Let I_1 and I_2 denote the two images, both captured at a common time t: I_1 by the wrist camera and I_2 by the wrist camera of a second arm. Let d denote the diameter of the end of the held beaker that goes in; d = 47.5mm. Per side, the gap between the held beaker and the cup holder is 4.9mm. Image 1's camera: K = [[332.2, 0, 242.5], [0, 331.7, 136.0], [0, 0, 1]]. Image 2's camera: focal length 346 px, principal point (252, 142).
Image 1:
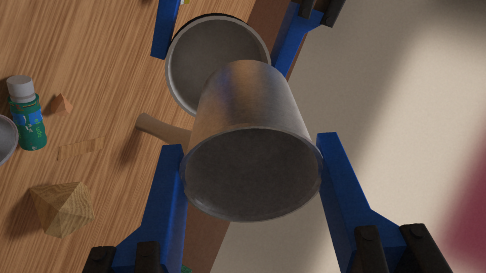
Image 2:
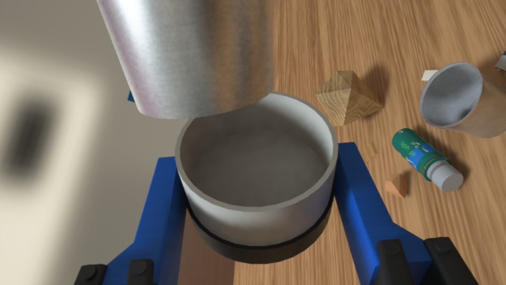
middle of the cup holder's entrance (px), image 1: (219, 72)
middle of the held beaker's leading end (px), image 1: (245, 99)
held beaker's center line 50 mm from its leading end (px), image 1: (251, 169)
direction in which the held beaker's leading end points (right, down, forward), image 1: [-0.04, -0.67, 0.74]
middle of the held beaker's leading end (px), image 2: (206, 93)
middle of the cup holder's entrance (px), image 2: (255, 141)
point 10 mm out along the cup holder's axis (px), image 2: (254, 122)
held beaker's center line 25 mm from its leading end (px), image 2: (192, 18)
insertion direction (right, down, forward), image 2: [0.06, 0.68, 0.73]
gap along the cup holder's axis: 0.019 m
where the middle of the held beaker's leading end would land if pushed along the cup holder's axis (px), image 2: (214, 131)
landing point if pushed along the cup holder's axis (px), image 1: (241, 91)
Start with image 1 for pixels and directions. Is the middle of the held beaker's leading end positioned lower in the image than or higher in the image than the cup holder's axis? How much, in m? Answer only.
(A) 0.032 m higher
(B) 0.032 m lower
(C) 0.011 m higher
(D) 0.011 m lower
D
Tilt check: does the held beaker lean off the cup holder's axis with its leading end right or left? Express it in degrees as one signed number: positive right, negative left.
4
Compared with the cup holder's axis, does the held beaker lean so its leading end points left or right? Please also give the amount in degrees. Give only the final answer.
right, 4°
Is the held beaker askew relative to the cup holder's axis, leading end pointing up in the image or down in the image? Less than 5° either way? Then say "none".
up
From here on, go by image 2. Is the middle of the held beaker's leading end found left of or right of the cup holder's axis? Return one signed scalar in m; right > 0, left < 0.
-0.015
